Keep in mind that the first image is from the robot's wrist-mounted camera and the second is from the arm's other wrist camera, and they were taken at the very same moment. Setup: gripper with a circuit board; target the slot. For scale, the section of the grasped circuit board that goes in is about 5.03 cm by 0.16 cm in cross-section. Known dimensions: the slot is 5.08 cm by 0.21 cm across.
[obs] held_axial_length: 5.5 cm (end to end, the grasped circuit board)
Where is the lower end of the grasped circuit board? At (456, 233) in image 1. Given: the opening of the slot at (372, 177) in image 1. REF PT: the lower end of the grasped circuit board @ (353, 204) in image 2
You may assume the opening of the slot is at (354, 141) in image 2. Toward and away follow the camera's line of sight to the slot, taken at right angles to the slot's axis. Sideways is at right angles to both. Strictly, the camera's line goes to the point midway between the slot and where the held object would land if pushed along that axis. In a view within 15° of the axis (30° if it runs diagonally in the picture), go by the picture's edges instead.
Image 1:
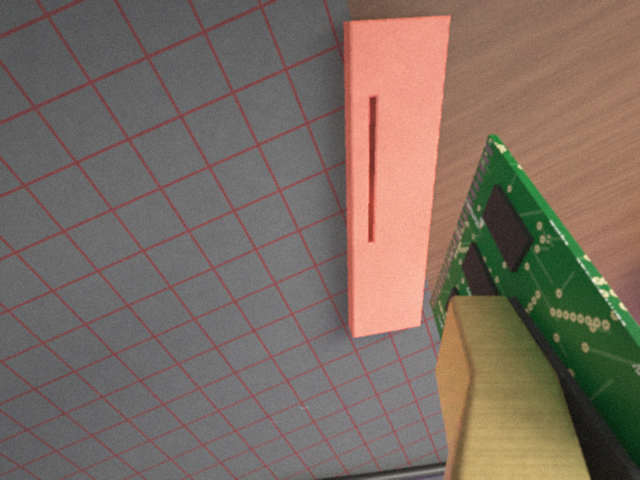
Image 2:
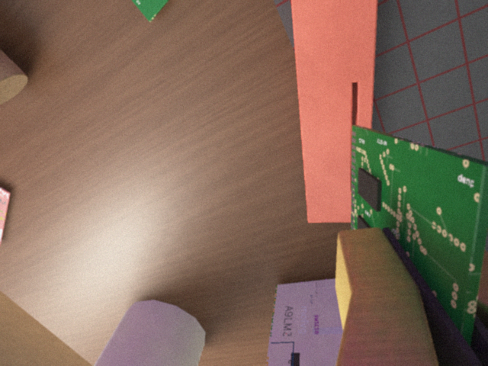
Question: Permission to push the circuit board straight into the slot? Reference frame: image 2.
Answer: No. Tilt the circuit board's rear end 13 degrees left and 12 degrees away from the camera, pivoting on its leading end. Twist it 3 degrees counterclockwise, as seen from its rear end. Move the circuit board 6 mm right. Then guide it straight in.
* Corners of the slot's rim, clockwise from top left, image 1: (370, 97), (377, 96), (373, 242), (368, 243)
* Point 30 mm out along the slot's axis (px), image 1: (407, 214)
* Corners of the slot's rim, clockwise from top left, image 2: (352, 83), (358, 82), (355, 189), (351, 189)
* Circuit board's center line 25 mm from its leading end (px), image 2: (384, 240)
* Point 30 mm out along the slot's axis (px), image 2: (364, 174)
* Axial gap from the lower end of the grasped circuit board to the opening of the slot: 46 mm
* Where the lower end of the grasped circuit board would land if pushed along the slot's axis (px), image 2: (341, 145)
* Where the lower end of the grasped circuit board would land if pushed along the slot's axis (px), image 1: (387, 170)
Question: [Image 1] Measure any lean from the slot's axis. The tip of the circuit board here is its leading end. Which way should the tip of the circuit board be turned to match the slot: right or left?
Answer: Left
